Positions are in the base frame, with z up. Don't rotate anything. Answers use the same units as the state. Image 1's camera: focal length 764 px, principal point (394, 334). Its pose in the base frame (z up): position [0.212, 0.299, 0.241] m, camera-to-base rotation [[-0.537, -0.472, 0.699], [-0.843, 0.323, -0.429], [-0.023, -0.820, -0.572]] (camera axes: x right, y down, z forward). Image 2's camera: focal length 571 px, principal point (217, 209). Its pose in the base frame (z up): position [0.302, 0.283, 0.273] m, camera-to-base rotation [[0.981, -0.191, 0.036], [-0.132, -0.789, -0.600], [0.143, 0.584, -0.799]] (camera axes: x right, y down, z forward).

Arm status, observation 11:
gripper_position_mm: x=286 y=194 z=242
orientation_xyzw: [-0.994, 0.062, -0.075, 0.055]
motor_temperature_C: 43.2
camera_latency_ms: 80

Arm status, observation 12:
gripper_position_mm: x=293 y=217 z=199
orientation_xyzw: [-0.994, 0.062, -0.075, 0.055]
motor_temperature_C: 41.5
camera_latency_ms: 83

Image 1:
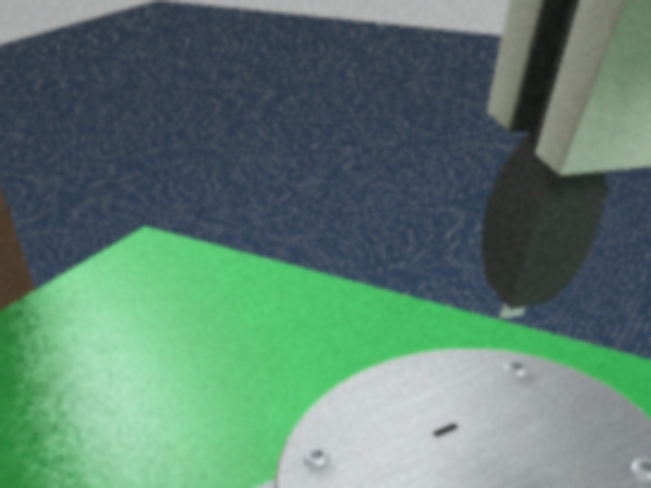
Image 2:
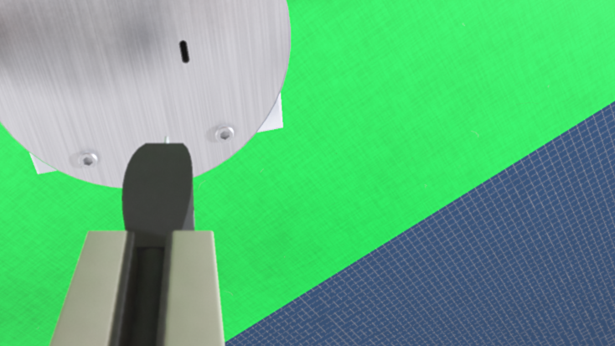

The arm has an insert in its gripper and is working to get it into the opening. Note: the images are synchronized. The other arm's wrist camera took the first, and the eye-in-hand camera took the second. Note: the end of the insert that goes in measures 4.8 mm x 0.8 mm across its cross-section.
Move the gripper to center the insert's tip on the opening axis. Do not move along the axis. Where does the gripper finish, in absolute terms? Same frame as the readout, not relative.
x=301 y=225 z=199
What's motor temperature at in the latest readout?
41.5 C
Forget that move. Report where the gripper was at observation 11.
x=286 y=194 z=242
